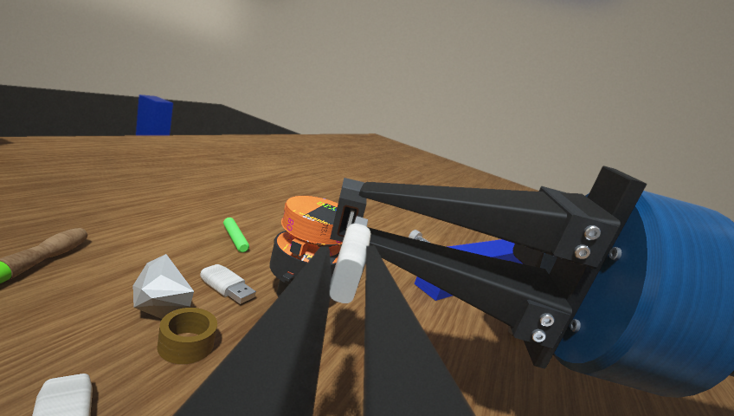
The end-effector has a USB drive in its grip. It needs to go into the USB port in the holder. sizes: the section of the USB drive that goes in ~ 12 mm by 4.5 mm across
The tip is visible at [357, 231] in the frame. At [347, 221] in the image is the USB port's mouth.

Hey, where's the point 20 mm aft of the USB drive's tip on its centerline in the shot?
[352, 256]
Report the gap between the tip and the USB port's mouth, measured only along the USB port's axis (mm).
10.5
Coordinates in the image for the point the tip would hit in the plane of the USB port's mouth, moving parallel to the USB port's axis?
[358, 220]
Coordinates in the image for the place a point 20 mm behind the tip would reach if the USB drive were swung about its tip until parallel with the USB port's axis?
[356, 258]
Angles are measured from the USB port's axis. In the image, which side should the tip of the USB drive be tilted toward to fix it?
Left
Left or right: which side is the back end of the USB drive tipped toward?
Left
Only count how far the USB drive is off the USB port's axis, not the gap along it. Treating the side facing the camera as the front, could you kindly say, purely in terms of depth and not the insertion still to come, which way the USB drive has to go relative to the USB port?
Toward the back
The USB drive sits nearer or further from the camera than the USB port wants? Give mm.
Nearer, 1.0 mm.
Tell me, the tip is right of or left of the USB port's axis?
right
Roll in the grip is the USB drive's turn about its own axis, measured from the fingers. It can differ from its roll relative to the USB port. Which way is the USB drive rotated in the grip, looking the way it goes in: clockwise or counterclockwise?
clockwise
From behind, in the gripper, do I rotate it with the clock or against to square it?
against
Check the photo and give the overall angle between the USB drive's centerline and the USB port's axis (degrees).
4
